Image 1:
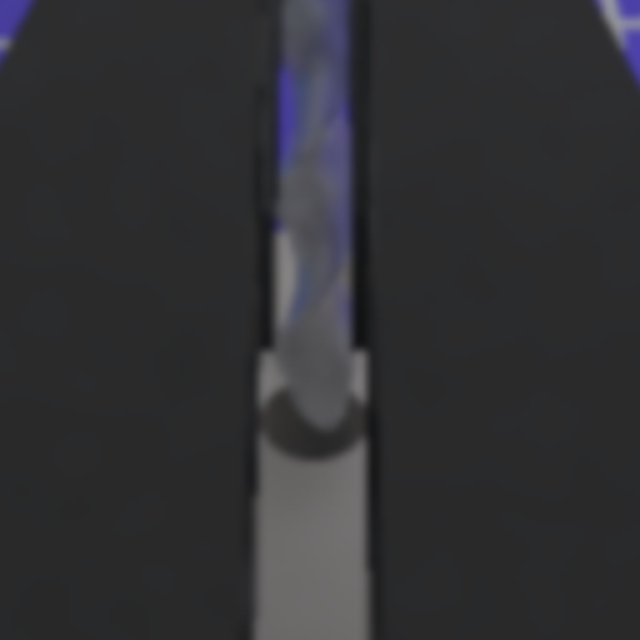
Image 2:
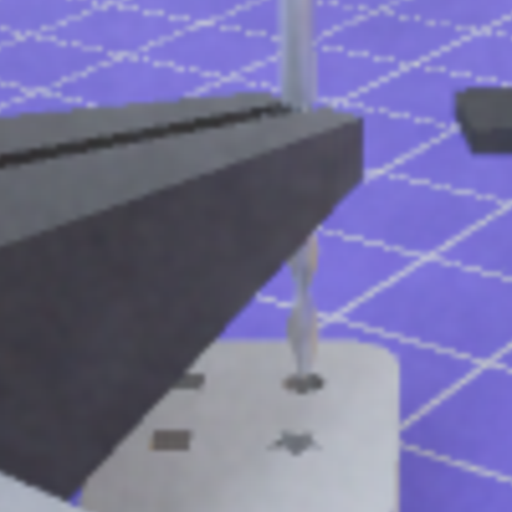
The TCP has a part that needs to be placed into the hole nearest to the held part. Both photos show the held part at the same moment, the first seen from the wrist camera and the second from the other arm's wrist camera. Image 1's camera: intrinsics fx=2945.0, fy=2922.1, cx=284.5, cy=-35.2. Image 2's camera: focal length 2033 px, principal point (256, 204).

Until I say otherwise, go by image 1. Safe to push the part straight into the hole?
Yes. It's lined up and straight, so push it straight in.
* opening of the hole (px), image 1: (313, 419)
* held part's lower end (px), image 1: (313, 400)
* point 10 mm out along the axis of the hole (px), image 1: (314, 295)
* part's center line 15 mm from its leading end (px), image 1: (314, 207)
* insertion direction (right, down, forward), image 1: [0.00, 0.77, 0.64]
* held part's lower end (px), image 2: (303, 372)
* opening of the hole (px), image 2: (303, 383)
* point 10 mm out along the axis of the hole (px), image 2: (302, 317)
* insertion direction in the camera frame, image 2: [0.02, 0.92, 0.38]
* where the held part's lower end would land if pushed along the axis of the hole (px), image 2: (303, 383)
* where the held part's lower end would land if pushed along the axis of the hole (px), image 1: (313, 419)
